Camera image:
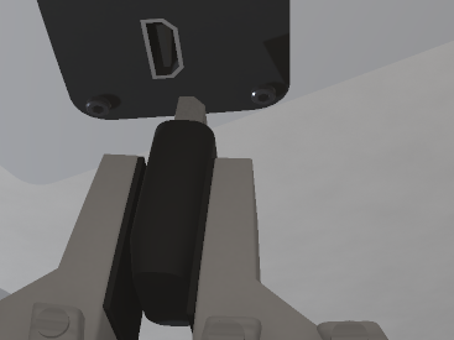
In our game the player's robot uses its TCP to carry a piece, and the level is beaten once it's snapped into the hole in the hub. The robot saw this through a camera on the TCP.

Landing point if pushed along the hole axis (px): (194, 84)
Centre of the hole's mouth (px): (163, 49)
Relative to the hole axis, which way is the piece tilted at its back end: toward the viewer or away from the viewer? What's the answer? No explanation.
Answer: Toward
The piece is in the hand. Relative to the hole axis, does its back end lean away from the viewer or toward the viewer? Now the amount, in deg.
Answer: 8 degrees toward
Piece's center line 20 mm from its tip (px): (181, 205)
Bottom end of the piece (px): (195, 123)
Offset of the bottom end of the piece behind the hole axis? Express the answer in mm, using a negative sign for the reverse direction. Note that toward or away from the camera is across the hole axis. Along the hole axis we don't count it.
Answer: 9.7
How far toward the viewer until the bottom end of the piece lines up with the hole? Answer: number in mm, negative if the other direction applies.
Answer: 9.7
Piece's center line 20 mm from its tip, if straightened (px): (199, 216)
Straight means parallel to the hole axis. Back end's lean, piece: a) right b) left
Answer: b
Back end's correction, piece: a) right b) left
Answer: a
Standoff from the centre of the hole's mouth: 9.9 mm
